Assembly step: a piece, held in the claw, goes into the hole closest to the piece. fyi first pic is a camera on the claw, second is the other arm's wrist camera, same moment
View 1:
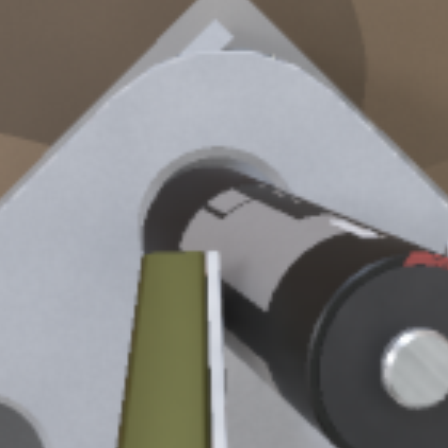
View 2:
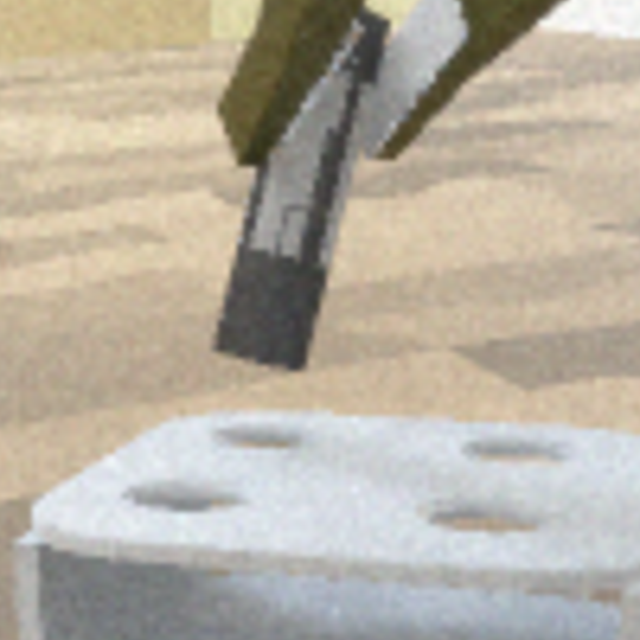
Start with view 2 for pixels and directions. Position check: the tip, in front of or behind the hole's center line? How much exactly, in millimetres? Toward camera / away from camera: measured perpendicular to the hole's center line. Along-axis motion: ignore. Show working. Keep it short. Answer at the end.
Tip at (257, 362), hole at (265, 435)
Gap along the axis ≈ 11.0 mm
Pushed straight in, it lands at (257, 435)
Its miss has a component of 0.6 px away from the viewer
Scale that way ≈ 1.34 px/mm
Offset = 0.6 / 1.34 = 0.4 mm
Final answer: Behind, 0.4 mm
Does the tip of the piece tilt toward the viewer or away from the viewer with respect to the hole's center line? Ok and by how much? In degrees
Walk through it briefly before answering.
If it were straight, the piece would be seen about 81° from end-on
It's seen about 89° from end-on
Its tail end leans 89 - 81 = 8° away from the viewer, so its tip points toward the viewer
Final answer: Toward, 8 degrees
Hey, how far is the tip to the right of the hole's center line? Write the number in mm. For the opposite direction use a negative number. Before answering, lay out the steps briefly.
Tip at (257, 362), hole at (265, 435)
Gap along the axis ≈ 11.0 mm
Pushed straight in, it lands at (257, 435)
Its miss has a component of 8.7 px to the left
Scale that way ≈ 6.54 px/mm
Offset = 8.7 / 6.54 = 1.3 mm
Final answer: -1.3
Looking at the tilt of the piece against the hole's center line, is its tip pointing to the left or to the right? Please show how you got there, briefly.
Tip at (257, 362)
30 mm back along its center line: (308, 155)
If it were straight, that would be at (260, 148)
The difference has a component of 48.4 px to the right
At about 6.94 px/mm, that's 48.4 / 6.94 = 7.0 mm
Its tail end leans asin(7.0 / 30) = 13° that way, so its tip points to the left
Final answer: Left
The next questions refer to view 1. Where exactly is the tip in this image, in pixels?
(209, 234)
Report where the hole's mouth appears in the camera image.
(218, 227)
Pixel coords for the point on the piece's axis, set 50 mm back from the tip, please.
(414, 365)
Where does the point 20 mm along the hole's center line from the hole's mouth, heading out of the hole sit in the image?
(218, 261)
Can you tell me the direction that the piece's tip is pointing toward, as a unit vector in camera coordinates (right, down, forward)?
[-0.27, -0.03, 0.96]
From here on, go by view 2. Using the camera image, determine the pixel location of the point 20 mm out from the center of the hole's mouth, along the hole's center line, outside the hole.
(267, 300)
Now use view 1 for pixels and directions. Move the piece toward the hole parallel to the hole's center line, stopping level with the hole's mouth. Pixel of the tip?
(209, 218)
